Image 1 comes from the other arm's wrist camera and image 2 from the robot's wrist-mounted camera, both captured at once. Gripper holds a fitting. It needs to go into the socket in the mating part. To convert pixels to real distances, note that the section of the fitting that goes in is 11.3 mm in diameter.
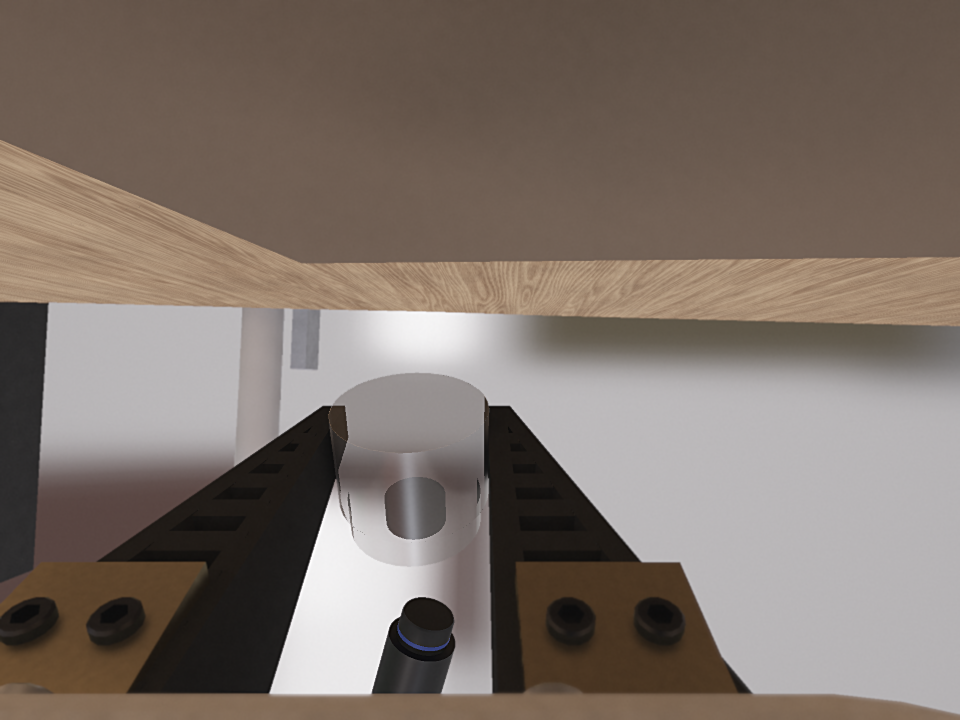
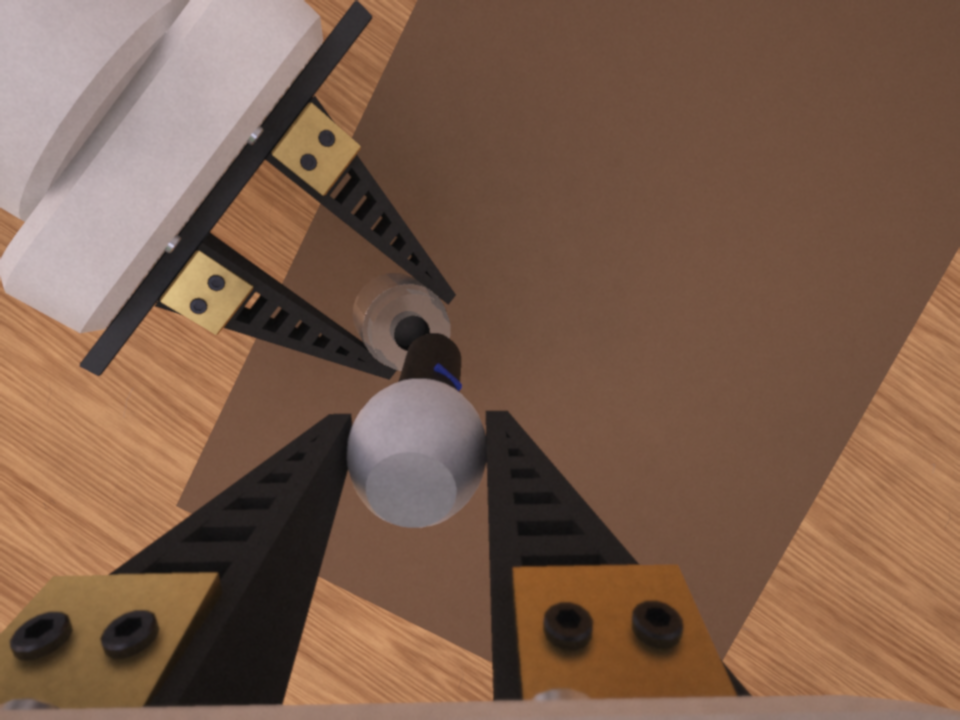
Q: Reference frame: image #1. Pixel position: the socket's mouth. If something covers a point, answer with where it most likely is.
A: [416, 518]
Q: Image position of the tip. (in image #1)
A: [429, 613]
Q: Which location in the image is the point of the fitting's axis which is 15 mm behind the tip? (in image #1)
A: [411, 674]
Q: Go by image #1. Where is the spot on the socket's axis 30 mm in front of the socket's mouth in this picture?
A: [422, 628]
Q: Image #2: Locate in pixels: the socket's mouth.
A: [412, 333]
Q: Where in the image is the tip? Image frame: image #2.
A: [435, 351]
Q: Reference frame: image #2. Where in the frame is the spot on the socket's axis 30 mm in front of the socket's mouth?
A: [442, 366]
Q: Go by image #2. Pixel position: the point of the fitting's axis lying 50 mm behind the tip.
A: [418, 449]
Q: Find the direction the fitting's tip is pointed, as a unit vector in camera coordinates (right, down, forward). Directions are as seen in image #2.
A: [-0.01, -0.39, 0.92]
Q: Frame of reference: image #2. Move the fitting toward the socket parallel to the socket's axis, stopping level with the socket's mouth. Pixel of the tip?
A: [412, 326]
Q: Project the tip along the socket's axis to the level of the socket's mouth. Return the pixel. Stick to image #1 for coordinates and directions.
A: [424, 523]
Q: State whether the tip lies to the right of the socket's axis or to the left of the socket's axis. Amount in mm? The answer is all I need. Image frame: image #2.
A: Right, 0.1 mm
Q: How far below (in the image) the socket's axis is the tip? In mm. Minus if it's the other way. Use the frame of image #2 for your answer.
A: -2.2
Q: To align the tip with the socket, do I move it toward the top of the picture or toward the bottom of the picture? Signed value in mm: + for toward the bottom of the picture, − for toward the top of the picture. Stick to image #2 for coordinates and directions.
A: 2.2
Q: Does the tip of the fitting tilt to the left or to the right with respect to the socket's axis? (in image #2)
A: Right
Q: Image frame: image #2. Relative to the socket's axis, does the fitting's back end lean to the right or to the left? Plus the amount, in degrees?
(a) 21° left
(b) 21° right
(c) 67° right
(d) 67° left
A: a
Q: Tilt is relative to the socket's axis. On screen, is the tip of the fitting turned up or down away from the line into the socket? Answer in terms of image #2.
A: up
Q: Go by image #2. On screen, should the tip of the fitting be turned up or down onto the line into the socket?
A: down
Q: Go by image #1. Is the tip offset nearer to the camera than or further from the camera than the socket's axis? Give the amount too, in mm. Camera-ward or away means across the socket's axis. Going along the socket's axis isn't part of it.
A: Nearer, 1.6 mm
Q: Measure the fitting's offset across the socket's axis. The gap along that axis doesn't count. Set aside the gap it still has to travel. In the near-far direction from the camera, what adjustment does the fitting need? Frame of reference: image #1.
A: Move it farther from the camera.
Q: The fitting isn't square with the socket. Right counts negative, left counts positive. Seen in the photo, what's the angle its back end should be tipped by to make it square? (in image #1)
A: -17°
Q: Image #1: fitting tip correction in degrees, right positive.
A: -17
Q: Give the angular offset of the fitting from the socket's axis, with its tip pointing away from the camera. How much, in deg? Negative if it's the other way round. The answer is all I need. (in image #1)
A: 12
